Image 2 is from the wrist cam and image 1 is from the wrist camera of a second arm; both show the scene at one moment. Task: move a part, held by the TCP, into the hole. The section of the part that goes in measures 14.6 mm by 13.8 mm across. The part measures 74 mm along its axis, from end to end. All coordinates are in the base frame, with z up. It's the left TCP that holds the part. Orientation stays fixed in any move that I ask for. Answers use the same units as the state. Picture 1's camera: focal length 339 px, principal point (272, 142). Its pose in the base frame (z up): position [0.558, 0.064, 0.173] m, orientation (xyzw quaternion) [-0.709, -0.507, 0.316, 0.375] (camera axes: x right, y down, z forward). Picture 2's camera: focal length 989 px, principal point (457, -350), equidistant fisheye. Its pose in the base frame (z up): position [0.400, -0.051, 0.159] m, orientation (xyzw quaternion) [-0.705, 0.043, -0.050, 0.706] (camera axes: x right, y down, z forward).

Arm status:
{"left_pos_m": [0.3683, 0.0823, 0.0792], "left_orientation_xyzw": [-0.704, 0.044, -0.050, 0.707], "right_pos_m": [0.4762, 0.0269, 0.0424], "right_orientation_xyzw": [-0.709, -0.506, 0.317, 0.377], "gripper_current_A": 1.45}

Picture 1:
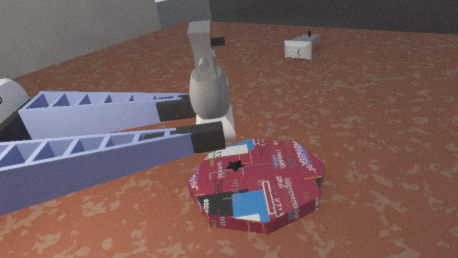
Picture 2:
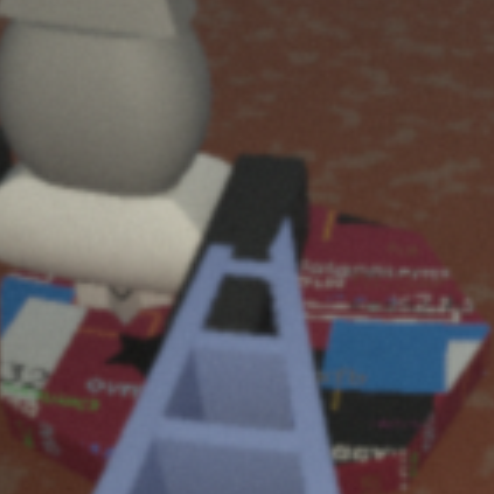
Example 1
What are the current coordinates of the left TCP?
[0.3683, 0.0823, 0.0792]
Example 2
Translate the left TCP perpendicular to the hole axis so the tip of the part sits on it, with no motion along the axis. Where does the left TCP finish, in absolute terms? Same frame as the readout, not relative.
[0.3680, 0.0908, 0.0792]
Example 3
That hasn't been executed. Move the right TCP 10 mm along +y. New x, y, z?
[0.4762, 0.0369, 0.0424]
